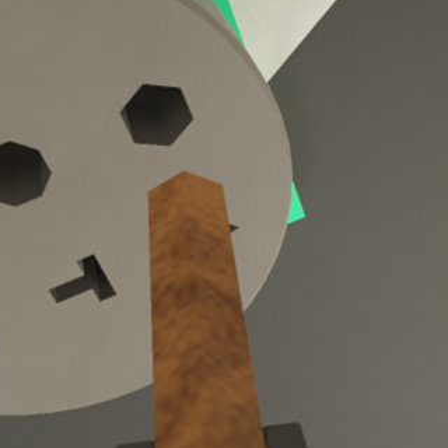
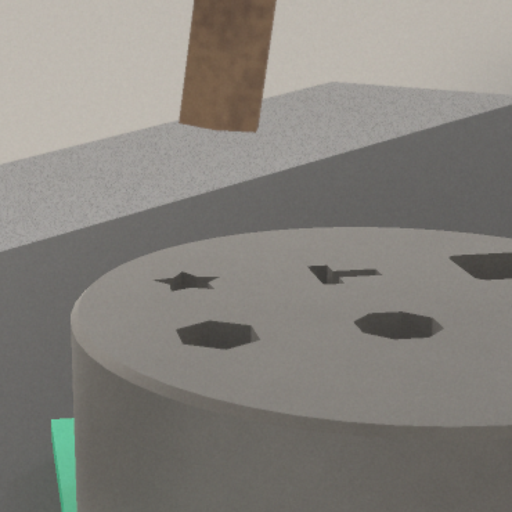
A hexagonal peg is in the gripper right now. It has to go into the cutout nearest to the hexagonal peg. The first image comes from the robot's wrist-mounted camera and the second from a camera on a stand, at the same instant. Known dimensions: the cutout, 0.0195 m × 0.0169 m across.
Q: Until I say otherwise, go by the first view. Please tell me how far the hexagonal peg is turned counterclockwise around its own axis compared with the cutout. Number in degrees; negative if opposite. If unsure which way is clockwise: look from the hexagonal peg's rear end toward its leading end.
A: -16

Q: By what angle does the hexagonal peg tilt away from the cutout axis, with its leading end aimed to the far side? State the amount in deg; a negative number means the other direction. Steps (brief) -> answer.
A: Leading end at [187, 205]
50 mm back along its center line: [204, 384]
If it were straight, that would be at [238, 362]
The difference has a component of 11.1 px to the far side
At about 4.49 px/mm, that's 11.1 / 4.49 = 2.5 mm
Its rear end leans asin(2.5 / 50) = 3° that way, so its leading end points to the near side
So: -3

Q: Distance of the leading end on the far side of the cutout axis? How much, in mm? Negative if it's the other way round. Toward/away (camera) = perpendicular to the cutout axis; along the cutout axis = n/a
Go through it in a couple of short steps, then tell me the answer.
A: The first view: leading end at [187, 205], cutout at [157, 115]
The second view: leading end at [218, 125], cutout at [217, 334]
Let g be the gap along the axis, d the offset away from the first view's camera, and s the offset to the right in the first view
s ≈ 0.1 mm
In the first view it looks 20.0 mm out along the axis: 0.43 g + 0.9 d = 20.0
In the second view it looks 43.2 mm out along the axis: 0.94 g + 0.33 d - 0.03 s = 43.2
Solving: g = 45.8 mm, d = 0.3 mm
So: 0.3
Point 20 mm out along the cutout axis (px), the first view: [168, 150]
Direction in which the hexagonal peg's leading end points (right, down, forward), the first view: [-0.14, -0.58, 0.80]
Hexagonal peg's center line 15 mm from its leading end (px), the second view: [228, 51]
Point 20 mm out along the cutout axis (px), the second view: [218, 246]
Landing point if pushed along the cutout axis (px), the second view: [216, 334]
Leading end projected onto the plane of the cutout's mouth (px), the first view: [157, 116]

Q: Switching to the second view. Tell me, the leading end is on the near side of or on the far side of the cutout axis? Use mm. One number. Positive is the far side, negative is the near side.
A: 0.2
